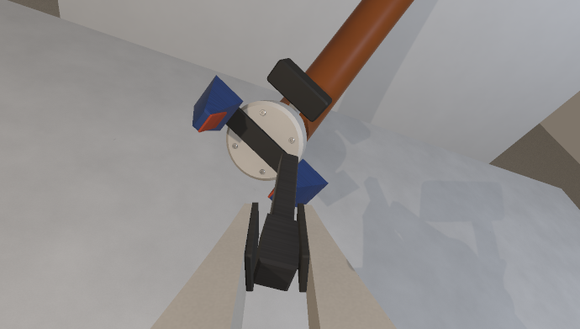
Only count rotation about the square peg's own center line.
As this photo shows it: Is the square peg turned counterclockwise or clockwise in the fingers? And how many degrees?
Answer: clockwise, 14°
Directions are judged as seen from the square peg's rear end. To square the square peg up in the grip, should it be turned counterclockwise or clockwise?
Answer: counterclockwise
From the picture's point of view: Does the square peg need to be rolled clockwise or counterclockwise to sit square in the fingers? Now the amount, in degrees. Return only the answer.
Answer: counterclockwise, 14°
